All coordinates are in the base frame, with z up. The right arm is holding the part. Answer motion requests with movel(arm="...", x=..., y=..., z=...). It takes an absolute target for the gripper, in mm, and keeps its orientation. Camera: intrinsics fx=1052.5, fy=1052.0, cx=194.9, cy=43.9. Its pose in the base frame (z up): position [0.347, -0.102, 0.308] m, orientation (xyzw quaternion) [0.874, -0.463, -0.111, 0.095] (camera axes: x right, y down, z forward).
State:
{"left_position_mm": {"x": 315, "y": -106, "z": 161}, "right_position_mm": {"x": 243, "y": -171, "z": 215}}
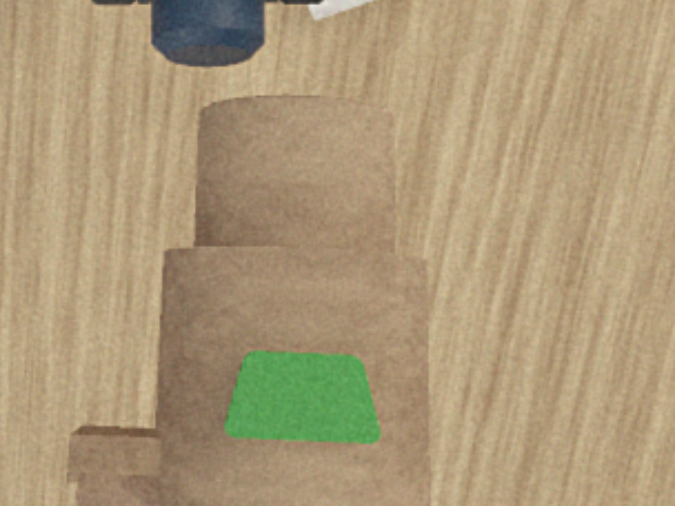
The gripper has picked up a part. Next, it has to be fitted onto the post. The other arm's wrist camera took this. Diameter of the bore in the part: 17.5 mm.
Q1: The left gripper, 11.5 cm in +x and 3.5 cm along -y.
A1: movel(arm="left", x=430, y=-141, z=161)
